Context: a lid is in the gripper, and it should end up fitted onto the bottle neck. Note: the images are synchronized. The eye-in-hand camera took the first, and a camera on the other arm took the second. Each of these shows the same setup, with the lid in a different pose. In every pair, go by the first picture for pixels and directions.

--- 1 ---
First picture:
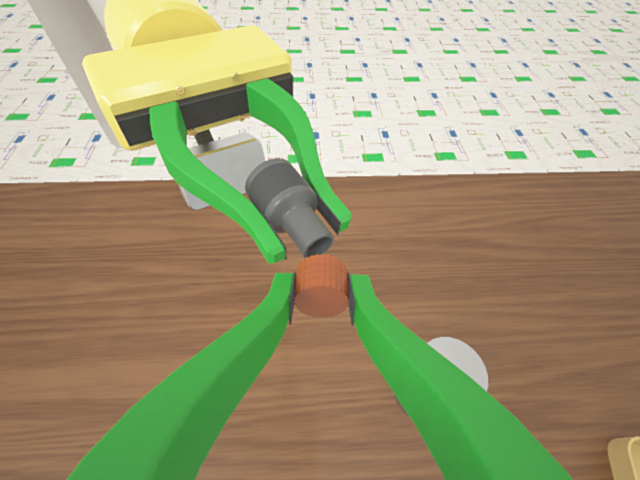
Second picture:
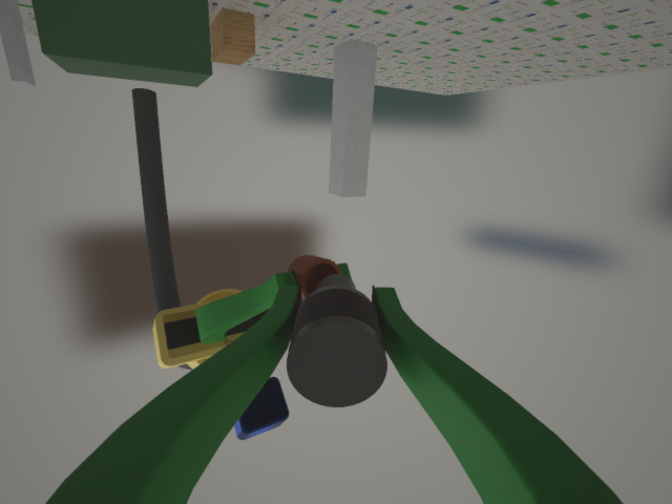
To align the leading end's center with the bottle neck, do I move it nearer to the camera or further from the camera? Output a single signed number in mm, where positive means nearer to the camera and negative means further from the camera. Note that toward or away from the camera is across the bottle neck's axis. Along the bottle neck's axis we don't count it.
-3.1
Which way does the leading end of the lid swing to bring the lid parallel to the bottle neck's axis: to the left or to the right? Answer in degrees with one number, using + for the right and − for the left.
-26
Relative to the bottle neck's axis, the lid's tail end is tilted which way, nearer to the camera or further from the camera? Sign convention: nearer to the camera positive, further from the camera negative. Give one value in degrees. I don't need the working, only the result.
24
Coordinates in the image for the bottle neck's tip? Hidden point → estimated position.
(319, 247)
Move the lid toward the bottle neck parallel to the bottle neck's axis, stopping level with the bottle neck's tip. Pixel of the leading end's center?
(307, 251)

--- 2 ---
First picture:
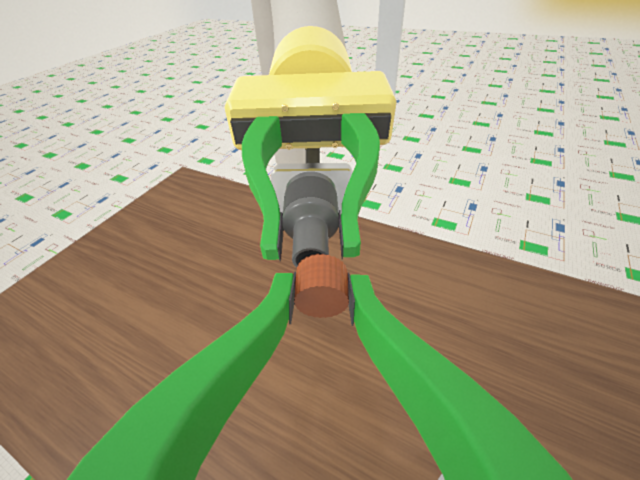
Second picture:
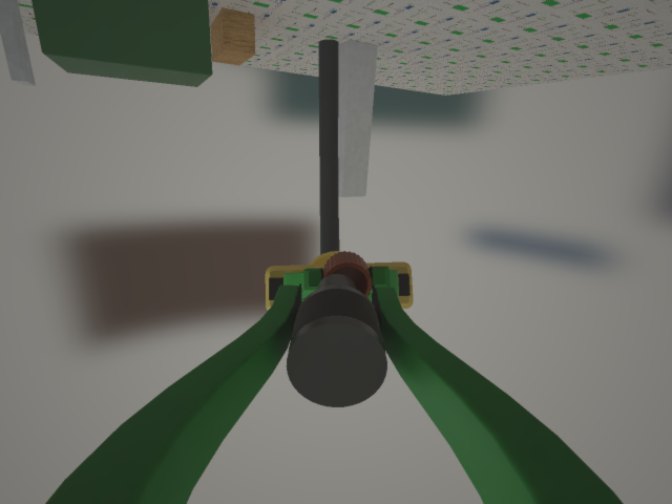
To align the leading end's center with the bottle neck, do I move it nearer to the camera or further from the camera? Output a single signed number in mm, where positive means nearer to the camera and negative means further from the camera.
-0.1
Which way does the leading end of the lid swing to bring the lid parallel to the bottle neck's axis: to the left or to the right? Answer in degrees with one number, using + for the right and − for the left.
-2
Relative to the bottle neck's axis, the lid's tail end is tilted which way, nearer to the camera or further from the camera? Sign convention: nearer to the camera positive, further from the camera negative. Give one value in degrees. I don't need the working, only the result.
1
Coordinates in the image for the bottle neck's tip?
(310, 260)
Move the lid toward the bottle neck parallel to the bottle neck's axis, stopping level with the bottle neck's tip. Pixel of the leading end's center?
(321, 260)

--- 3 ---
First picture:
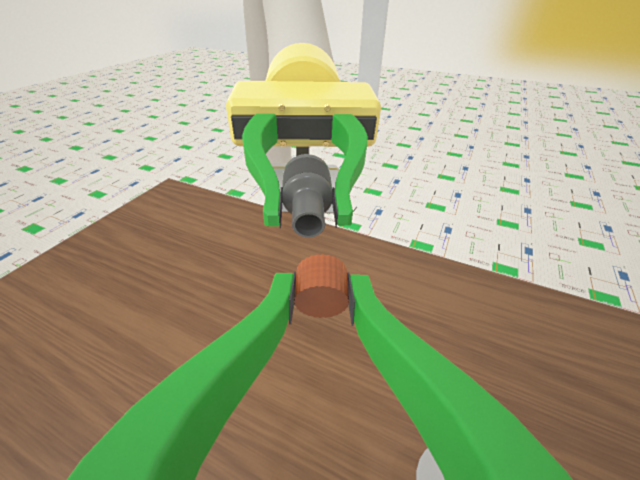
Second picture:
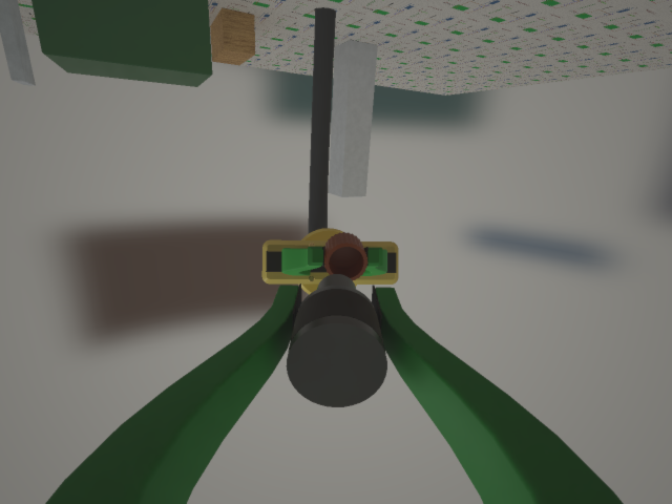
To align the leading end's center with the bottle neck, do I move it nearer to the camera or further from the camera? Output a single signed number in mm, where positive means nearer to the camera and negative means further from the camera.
1.9
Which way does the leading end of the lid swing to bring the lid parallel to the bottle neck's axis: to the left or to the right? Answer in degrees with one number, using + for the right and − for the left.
-4
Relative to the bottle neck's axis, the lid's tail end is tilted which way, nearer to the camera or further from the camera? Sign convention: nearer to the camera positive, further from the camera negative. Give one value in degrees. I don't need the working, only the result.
-3
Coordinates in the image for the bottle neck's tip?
(308, 225)
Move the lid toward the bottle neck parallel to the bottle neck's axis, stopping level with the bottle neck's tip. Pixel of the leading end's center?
(318, 227)

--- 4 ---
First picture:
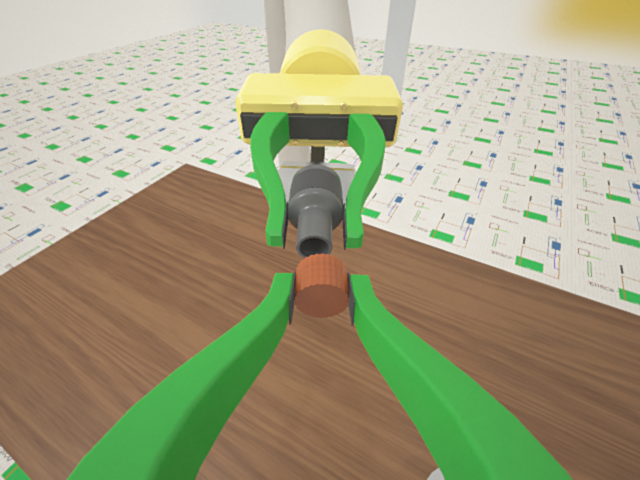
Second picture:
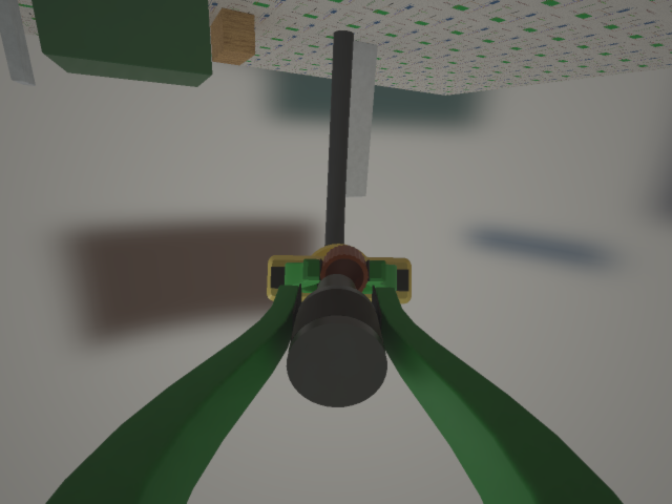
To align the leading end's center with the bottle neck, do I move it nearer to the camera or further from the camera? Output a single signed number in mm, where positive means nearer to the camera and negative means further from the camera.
1.4
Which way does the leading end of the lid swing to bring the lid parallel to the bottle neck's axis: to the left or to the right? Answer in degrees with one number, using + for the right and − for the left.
1
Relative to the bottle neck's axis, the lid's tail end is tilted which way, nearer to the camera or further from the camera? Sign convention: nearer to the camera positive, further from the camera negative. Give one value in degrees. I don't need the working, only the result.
3
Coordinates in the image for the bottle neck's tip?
(314, 248)
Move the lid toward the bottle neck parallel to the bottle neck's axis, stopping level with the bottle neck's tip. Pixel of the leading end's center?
(321, 250)
